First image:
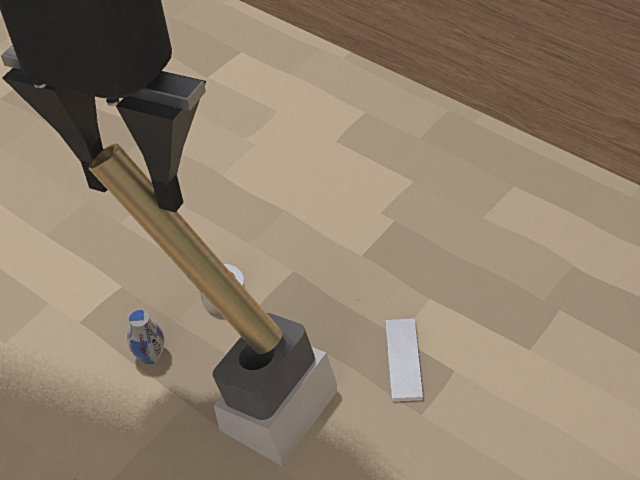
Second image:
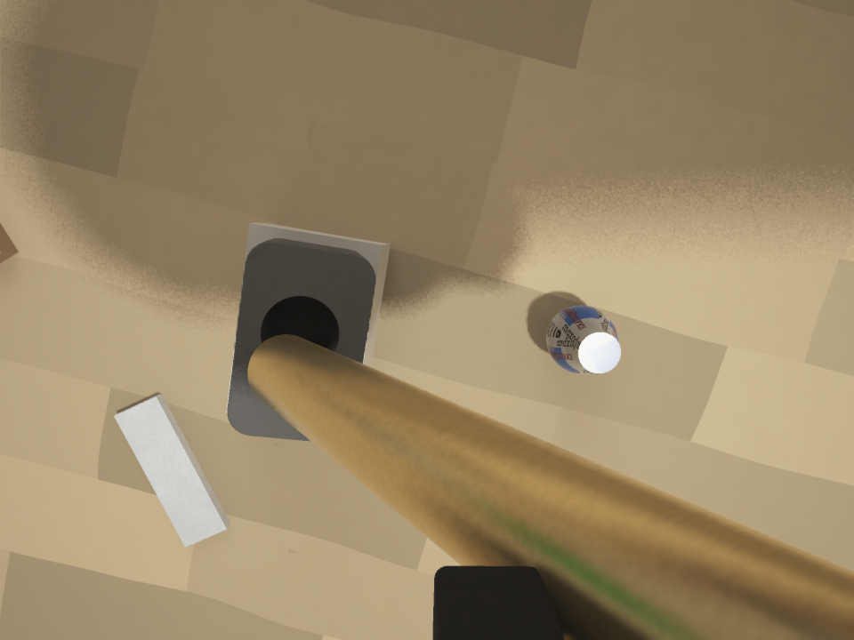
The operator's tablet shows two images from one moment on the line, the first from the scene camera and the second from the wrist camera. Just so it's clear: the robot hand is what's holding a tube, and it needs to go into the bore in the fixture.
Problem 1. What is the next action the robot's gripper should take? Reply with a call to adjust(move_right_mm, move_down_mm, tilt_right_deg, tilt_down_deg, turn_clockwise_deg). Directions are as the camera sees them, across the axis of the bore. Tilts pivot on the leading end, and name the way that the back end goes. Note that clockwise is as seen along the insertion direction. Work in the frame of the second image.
adjust(3.8, -7.6, -22, 2, 0)

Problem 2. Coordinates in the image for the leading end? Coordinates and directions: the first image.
[268, 341]

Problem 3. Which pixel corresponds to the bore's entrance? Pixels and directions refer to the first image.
[256, 355]

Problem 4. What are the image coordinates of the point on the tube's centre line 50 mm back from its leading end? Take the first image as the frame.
[205, 270]

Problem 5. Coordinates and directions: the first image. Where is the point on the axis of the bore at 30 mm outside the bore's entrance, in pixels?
[238, 314]

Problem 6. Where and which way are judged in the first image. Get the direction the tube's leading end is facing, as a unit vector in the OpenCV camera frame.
[0.55, 0.69, 0.46]

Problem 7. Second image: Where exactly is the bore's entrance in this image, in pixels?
[300, 334]

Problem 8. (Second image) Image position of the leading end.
[284, 370]

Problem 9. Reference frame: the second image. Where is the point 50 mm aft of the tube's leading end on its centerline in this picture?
[389, 433]

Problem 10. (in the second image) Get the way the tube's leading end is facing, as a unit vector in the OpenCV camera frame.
[-0.53, -0.12, 0.84]

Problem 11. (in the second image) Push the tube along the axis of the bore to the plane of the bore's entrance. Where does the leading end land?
[285, 366]

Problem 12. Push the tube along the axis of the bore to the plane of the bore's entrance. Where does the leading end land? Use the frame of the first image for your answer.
[270, 345]

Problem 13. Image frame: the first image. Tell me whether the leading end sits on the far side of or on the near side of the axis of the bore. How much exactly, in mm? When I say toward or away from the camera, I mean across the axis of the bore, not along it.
far side, 3 mm

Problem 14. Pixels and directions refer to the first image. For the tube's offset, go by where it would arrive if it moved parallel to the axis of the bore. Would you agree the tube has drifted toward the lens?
No
